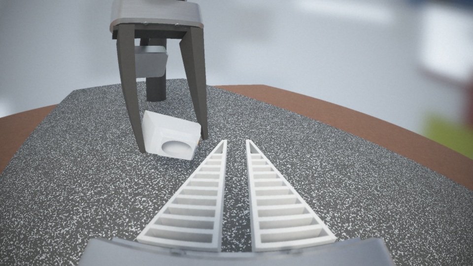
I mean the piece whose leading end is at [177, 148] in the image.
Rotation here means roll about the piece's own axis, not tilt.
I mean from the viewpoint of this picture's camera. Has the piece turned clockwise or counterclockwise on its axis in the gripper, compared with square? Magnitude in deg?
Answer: 19° clockwise
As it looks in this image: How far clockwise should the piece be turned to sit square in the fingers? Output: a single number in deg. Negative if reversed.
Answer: -19
